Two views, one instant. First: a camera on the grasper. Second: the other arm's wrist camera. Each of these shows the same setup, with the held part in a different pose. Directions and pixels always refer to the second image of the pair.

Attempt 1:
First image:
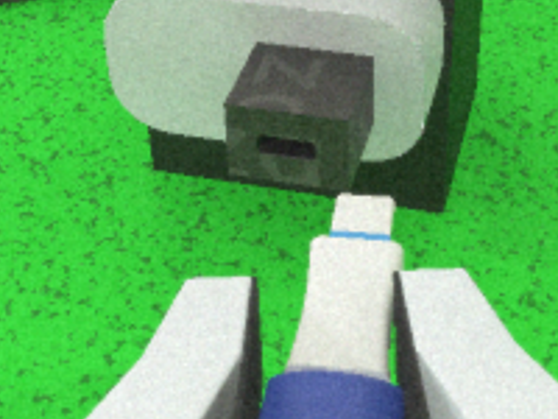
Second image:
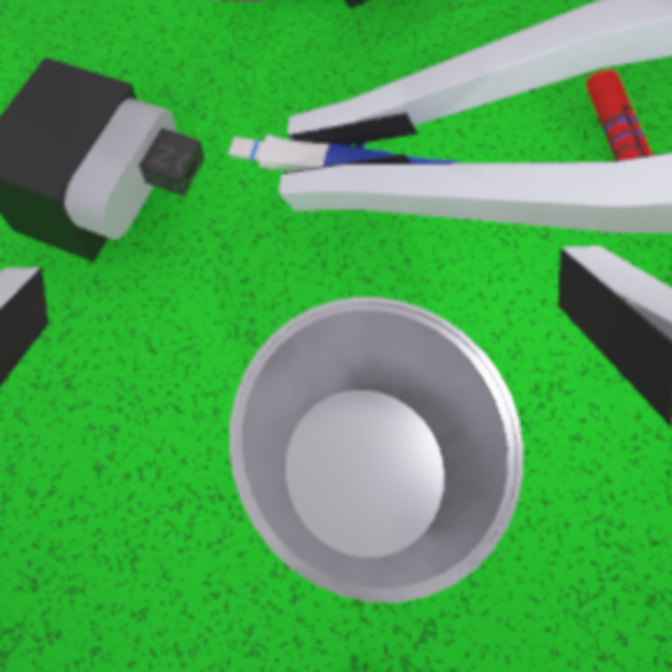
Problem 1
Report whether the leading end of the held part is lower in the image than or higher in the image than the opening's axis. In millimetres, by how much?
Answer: Higher, 10 mm
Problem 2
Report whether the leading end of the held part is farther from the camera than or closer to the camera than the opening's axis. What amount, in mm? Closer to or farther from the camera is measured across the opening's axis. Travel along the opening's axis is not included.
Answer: Farther, 5 mm
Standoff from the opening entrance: 8 mm

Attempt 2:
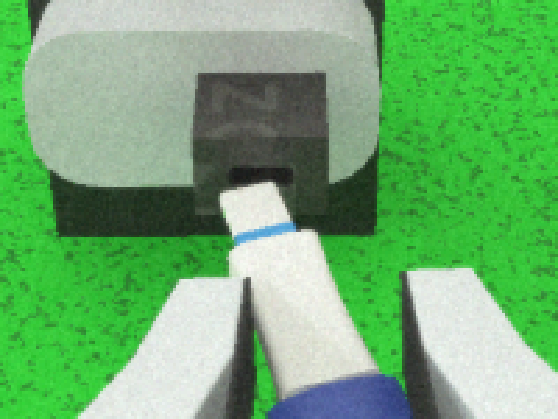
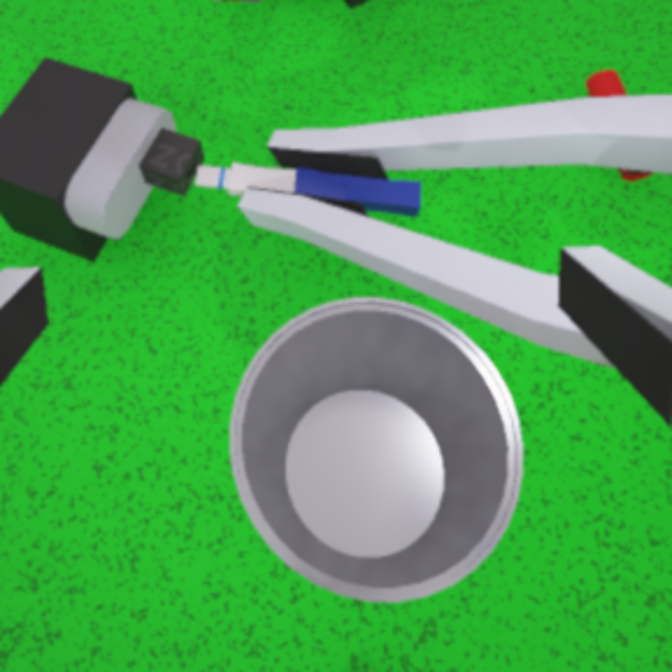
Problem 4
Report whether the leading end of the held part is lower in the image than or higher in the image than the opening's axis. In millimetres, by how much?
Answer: Lower, 2 mm
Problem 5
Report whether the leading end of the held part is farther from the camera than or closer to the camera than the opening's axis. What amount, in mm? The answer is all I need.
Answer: 0 mm
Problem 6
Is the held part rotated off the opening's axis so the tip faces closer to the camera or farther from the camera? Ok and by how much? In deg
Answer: Closer, 12 degrees
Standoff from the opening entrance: 2 mm
